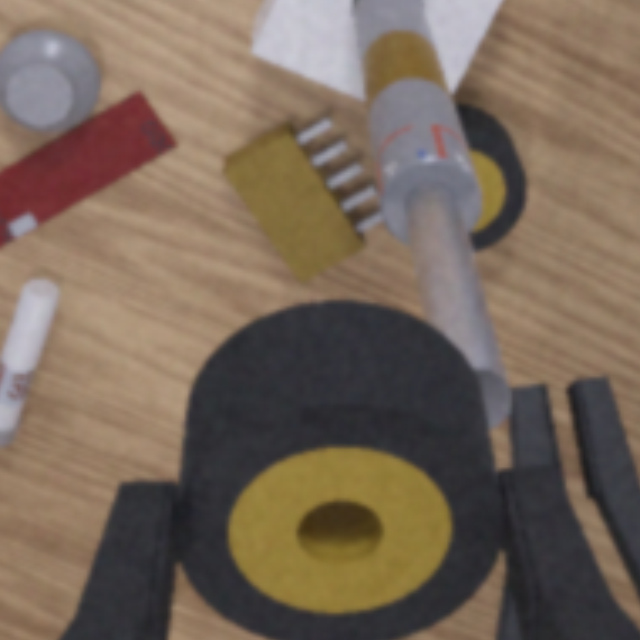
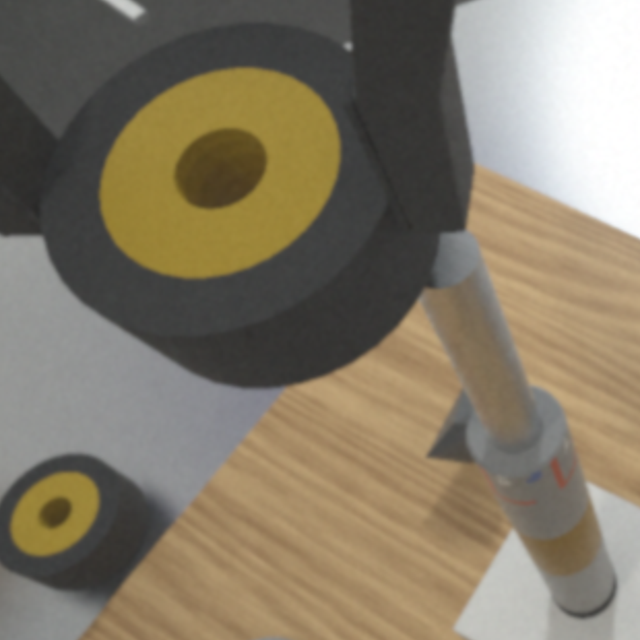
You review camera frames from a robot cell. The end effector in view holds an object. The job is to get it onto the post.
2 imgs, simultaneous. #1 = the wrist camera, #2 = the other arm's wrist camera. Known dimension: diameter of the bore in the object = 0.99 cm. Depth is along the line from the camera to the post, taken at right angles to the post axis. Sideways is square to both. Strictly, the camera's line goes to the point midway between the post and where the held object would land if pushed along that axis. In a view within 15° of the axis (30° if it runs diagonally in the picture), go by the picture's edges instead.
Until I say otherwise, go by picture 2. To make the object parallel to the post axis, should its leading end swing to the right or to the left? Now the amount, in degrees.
Left, 4°
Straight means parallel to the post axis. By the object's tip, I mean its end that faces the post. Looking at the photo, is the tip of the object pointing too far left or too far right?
It's pointing too far right.
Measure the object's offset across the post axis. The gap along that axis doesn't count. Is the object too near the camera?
No
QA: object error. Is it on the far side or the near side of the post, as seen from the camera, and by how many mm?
Far side, 10.1 mm
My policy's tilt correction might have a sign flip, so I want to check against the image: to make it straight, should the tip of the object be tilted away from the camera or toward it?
The tip should be tilted toward the camera.
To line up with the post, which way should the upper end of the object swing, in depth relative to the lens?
Away from the lens
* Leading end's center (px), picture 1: (335, 416)
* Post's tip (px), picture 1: (475, 401)
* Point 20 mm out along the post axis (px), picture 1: (499, 508)
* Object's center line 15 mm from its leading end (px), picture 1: (339, 511)
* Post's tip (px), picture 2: (440, 256)
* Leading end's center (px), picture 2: (289, 243)
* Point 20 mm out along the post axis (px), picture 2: (395, 152)
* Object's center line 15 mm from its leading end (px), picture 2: (233, 181)
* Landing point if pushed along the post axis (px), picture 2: (297, 254)
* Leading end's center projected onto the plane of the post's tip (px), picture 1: (334, 404)
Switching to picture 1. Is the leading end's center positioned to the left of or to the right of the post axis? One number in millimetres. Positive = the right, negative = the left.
-18.0
